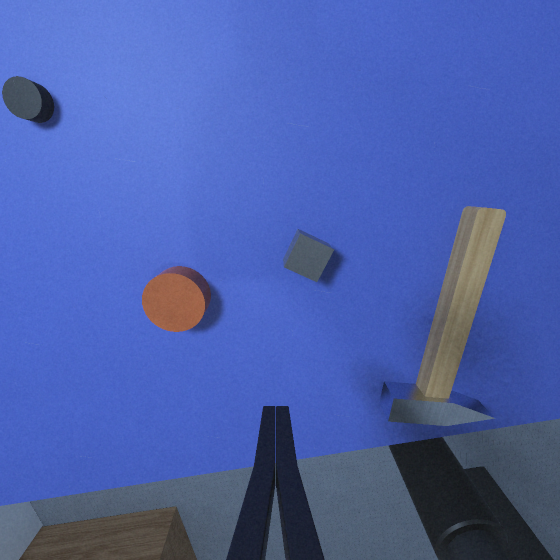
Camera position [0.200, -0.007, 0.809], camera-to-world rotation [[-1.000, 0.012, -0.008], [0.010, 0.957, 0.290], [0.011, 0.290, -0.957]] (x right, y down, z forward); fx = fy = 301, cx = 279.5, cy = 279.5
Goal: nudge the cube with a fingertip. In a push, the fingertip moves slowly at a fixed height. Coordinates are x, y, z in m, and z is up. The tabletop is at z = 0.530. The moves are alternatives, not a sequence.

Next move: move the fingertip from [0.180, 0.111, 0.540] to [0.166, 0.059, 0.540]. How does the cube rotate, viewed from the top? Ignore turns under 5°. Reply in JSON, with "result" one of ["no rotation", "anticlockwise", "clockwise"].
{"result": "anticlockwise"}

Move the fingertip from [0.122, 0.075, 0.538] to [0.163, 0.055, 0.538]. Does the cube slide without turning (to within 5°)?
Yes

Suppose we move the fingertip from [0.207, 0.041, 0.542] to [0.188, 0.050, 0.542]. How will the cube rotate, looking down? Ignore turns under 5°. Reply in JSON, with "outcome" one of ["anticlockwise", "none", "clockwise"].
{"outcome": "anticlockwise"}

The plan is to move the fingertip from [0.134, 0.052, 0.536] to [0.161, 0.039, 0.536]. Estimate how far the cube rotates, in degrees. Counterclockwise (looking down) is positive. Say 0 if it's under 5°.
31

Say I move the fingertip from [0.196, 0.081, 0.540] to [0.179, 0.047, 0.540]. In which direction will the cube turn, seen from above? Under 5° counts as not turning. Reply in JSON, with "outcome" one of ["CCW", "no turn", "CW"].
{"outcome": "CW"}

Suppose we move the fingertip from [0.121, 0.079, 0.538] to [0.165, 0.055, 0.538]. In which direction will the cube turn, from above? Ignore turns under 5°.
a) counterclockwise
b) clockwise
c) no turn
c
